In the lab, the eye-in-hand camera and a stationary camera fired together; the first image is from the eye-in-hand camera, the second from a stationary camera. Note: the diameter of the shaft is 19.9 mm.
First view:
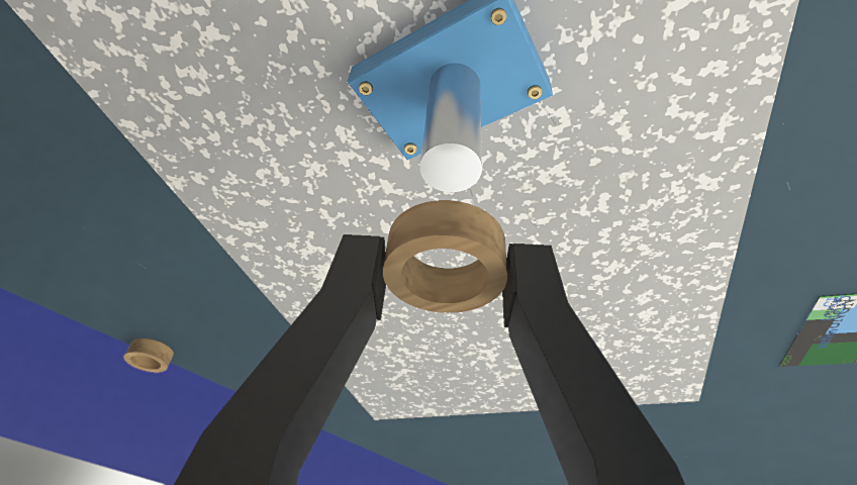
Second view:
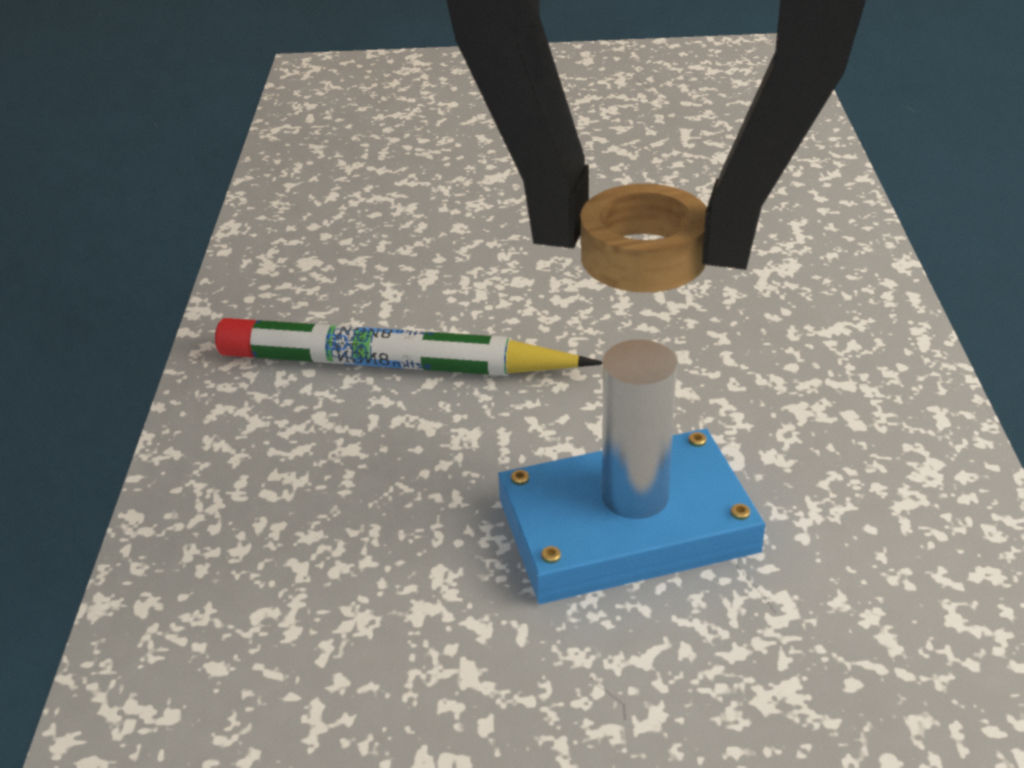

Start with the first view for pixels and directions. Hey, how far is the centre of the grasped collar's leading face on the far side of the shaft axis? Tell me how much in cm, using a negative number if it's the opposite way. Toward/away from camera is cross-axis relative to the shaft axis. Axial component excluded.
-0.09

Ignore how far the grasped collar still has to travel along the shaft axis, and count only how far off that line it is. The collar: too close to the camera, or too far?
Too close

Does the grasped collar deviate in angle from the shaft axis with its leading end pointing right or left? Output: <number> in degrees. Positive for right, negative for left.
0
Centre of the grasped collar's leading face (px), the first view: [446, 242]
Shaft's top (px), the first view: [450, 168]
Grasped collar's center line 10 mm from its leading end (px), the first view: [445, 270]
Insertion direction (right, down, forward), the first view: [0.06, -0.73, 0.68]
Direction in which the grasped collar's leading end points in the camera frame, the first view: [0.06, -0.73, 0.68]
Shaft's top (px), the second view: [639, 361]
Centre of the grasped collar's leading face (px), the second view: [643, 257]
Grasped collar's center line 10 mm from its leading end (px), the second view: [644, 223]
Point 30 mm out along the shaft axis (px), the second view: [643, 268]
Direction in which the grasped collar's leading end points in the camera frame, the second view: [0.04, 0.78, 0.63]
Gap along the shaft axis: 3.26 cm
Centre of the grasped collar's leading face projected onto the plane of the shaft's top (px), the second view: [640, 359]
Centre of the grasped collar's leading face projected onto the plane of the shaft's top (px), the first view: [450, 166]
